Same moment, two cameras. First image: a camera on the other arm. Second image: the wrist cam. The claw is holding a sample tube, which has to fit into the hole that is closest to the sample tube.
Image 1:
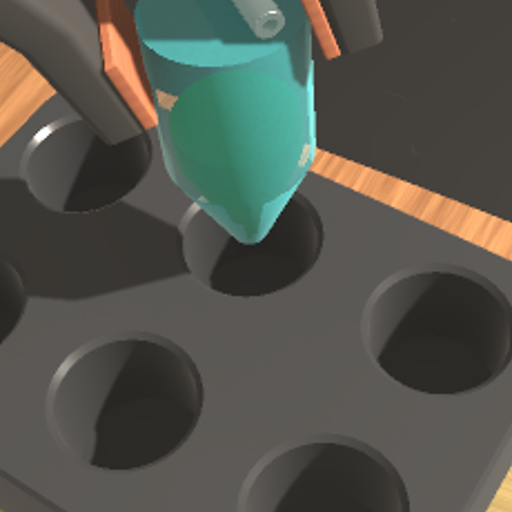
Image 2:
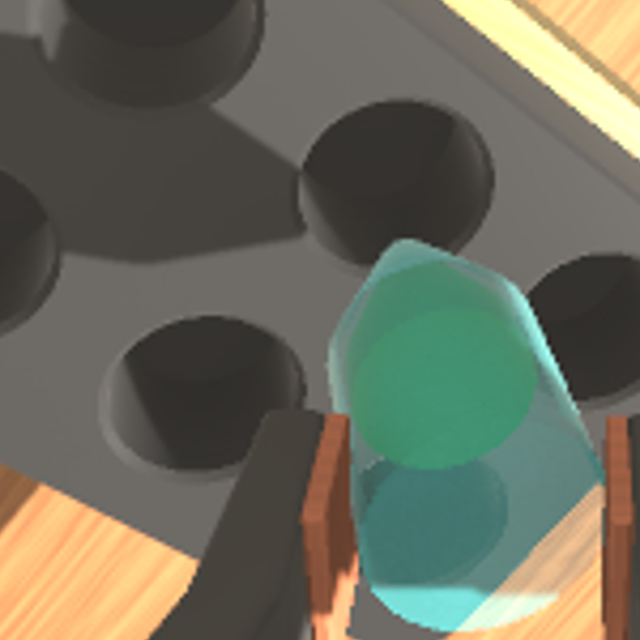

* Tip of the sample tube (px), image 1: (250, 230)
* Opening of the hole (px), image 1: (249, 236)
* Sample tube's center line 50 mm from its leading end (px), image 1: (223, 25)
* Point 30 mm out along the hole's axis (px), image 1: (235, 131)
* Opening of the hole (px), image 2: (394, 190)
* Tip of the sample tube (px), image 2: (405, 260)
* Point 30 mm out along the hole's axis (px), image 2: (430, 301)
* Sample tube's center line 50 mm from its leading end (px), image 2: (481, 504)
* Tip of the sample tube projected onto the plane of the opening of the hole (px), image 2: (394, 226)
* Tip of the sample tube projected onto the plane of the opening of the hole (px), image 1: (254, 260)
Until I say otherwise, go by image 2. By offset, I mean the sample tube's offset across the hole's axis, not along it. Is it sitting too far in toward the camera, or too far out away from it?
Too far out away from it
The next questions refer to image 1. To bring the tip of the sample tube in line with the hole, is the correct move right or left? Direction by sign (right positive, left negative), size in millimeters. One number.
-0.3
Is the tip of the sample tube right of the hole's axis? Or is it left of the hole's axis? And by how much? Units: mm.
Right, 0.3 mm
